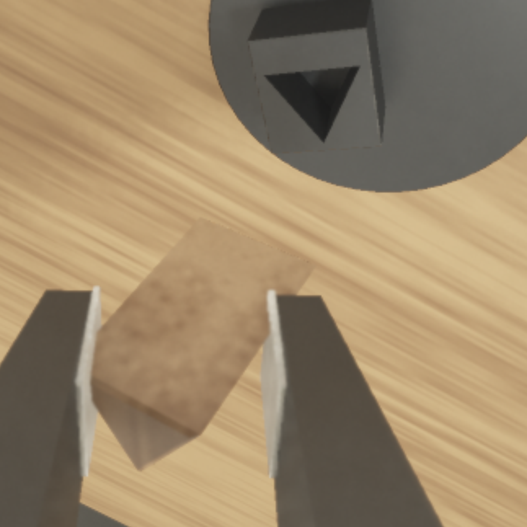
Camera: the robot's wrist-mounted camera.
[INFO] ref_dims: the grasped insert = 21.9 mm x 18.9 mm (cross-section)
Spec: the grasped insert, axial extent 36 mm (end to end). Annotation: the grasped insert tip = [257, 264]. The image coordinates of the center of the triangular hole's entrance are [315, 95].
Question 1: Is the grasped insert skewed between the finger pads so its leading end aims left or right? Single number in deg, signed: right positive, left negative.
+32

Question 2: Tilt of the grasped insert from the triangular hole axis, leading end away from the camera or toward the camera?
Toward

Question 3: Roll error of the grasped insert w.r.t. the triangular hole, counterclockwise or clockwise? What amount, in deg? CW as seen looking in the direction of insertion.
Clockwise, 15°

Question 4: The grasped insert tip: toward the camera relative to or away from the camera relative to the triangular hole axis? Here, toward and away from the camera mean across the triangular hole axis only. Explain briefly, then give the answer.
Leading end at [257, 264], triangular hole at [315, 95]
Gap along the axis ≈ 64.7 mm
Pushed straight in, it lands at [306, 89]
Its miss has a component of 4.2 px toward the camera
Scale that way ≈ 3.7 px/mm
Offset = 4.2 / 3.7 = 1.1 mm
=> Toward

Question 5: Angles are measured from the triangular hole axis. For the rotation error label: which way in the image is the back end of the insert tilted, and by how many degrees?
Left, 17°

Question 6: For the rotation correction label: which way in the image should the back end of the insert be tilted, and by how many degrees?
Right, 17°

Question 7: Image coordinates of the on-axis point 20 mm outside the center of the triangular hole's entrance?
[304, 138]

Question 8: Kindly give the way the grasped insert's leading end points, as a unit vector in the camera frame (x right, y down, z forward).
[0.51, -0.54, 0.68]

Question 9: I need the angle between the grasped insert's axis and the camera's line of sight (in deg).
52°

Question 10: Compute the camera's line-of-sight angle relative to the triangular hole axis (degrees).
29°

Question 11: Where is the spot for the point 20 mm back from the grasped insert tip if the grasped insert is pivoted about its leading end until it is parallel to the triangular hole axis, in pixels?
[233, 350]
